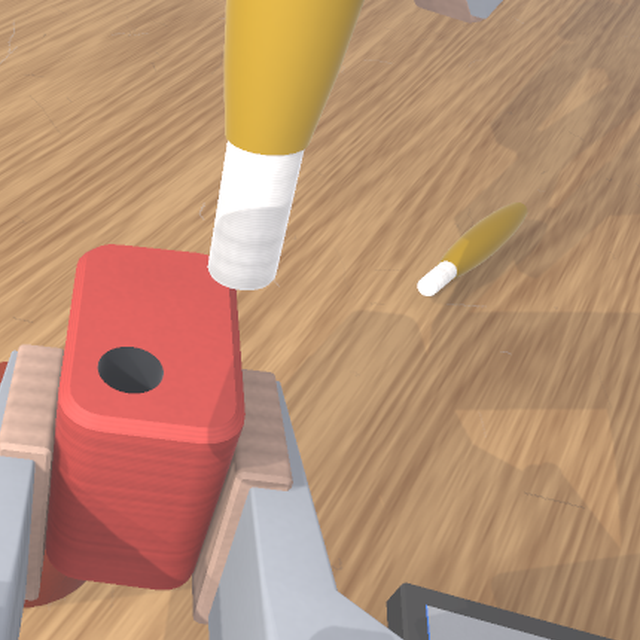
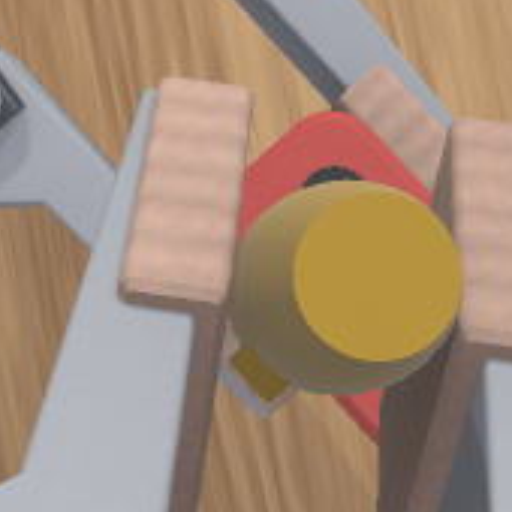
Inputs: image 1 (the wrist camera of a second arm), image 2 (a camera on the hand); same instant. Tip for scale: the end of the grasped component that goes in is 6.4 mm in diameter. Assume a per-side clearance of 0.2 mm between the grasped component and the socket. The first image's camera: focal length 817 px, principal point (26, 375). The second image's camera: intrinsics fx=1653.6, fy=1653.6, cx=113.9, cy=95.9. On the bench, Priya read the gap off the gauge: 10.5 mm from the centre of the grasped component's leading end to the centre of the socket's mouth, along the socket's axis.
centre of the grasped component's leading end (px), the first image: (241, 271)
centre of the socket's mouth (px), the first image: (130, 369)
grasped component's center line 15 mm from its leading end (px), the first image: (269, 123)
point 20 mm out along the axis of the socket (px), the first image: (159, 205)
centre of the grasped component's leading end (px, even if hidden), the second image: (287, 304)
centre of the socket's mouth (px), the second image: (334, 203)
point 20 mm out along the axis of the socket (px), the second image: (332, 179)
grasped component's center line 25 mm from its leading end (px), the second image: (307, 298)
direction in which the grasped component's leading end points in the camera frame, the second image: [0.05, 0.14, 0.99]
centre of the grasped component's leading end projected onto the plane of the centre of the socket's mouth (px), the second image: (291, 308)
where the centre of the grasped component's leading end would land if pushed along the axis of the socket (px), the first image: (219, 349)

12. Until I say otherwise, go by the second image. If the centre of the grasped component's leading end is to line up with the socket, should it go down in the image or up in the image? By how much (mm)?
9.4 mm up

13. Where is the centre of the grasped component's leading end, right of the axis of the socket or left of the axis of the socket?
left

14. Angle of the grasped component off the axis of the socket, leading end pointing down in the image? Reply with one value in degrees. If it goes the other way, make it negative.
-1.1

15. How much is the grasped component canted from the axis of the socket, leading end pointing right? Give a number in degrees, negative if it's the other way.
-5.1

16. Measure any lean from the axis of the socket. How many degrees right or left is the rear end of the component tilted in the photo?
5.1° right.

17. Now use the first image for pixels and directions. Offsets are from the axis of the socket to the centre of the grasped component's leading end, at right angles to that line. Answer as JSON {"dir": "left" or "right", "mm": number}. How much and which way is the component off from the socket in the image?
{"dir": "right", "mm": 8.5}
